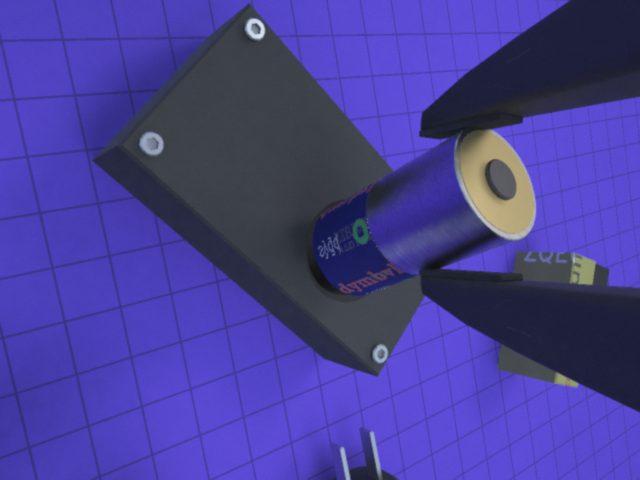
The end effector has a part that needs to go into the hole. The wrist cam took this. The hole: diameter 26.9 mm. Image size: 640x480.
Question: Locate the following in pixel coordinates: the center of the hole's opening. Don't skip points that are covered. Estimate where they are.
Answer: (348, 250)

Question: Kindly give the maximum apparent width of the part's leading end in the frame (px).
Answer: 93 px

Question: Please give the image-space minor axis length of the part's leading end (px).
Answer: 68 px

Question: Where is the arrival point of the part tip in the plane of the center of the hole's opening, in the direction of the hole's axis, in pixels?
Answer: (329, 249)

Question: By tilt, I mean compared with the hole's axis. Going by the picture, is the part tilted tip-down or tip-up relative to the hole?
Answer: tip-down

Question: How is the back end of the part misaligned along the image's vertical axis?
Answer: Tilted up

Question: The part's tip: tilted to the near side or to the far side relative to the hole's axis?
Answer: near side

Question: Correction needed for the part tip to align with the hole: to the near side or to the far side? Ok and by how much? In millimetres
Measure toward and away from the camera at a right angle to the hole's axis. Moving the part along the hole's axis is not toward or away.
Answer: far side, 6.8 mm

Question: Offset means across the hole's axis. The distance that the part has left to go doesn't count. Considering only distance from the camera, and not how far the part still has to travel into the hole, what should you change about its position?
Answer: Move it farther from the camera
